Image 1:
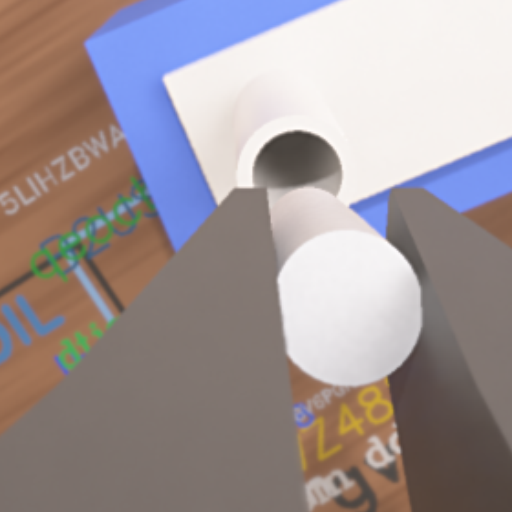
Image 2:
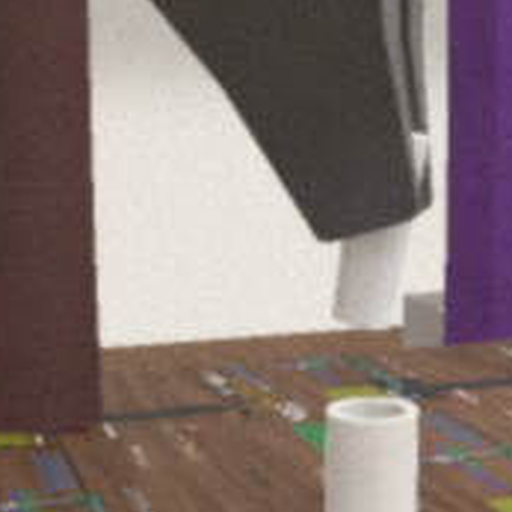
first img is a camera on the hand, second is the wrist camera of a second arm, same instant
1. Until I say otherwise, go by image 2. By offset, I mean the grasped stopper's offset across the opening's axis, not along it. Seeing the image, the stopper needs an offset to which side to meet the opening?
The right

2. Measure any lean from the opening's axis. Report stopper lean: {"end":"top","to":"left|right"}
{"end":"top","to":"right"}
